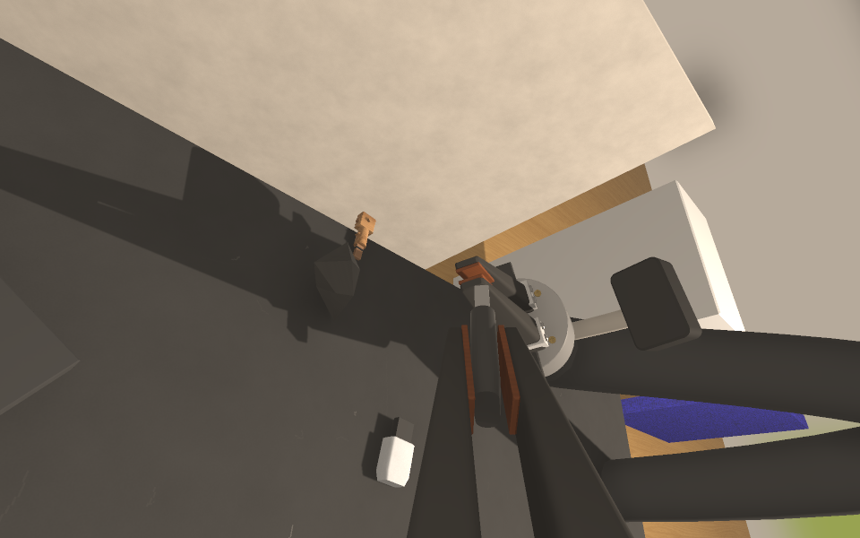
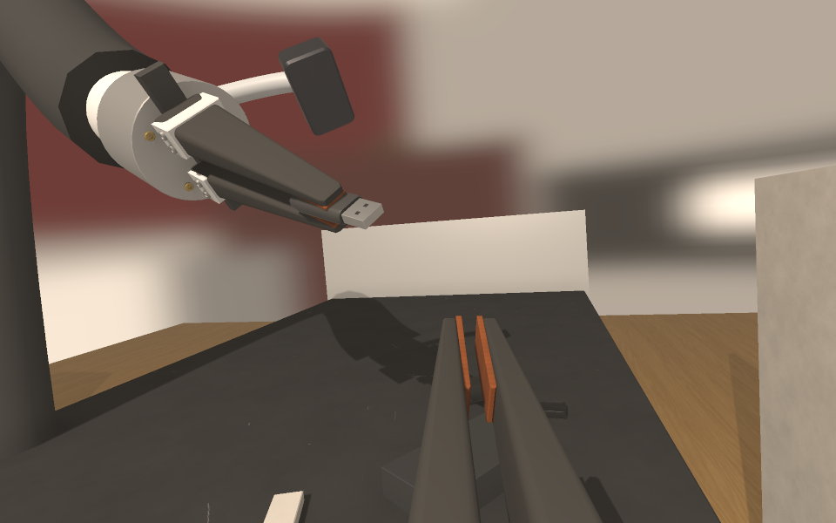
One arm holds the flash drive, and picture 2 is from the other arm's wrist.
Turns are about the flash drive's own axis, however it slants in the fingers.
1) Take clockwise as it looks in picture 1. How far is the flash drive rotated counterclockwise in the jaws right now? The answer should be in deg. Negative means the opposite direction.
5.9

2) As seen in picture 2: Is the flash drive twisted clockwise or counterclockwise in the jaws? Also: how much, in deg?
clockwise, 5.9°

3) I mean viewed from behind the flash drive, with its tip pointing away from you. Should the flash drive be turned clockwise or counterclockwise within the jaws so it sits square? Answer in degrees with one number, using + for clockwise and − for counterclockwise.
5.9

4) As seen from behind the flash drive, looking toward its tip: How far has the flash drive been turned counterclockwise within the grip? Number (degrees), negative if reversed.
5.9
